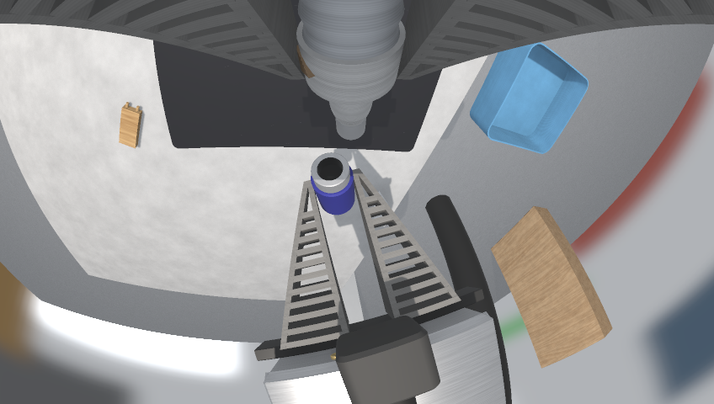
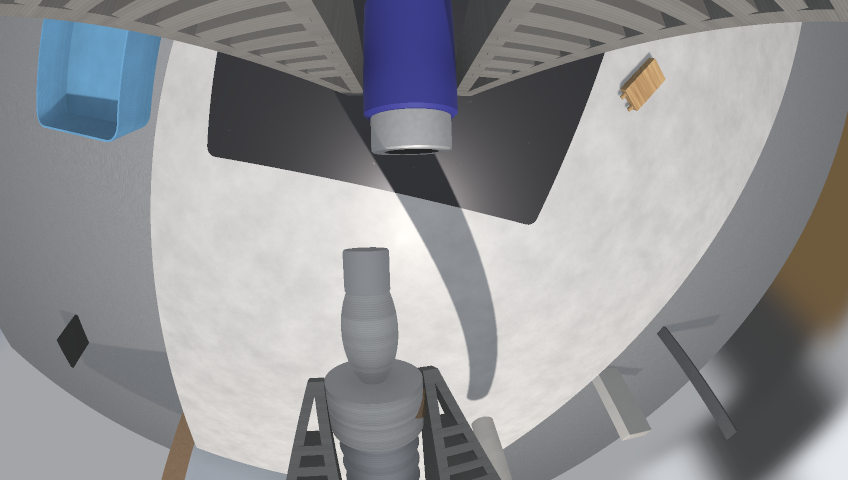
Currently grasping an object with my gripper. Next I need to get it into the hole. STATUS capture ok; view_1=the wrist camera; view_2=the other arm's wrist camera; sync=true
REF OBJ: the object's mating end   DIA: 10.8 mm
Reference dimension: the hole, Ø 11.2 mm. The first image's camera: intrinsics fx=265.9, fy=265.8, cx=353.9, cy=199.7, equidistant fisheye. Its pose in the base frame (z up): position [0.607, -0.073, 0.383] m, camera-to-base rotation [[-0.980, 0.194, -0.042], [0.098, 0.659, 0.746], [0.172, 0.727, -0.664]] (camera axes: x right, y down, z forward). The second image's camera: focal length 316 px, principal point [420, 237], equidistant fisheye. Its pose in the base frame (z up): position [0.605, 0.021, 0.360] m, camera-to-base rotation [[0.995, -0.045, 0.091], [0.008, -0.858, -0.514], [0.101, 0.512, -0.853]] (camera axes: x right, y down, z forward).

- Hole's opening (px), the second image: [411, 151]
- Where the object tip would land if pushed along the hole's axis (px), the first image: [352, 156]

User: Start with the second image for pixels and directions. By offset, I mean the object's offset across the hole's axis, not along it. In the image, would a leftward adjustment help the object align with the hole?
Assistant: No

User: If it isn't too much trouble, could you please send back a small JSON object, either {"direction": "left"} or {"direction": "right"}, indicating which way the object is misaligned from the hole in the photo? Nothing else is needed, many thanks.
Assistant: {"direction": "left"}

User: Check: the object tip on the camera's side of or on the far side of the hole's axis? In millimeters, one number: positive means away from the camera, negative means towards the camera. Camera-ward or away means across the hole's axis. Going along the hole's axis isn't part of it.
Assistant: 4

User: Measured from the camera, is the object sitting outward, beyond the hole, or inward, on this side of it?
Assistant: Outward
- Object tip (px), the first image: [350, 128]
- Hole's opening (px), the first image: [329, 168]
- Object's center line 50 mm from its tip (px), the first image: [351, 19]
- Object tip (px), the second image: [365, 249]

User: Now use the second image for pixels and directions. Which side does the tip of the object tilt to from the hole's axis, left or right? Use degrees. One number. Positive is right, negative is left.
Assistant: 1.2

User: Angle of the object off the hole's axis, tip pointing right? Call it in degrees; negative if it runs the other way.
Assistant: 1.2
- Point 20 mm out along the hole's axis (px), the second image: [414, 244]
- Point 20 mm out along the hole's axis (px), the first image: [323, 143]

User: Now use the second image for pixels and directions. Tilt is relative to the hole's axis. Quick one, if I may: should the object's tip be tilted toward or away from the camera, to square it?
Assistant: Toward
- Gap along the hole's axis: 21 mm
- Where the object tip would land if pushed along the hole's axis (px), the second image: [361, 155]
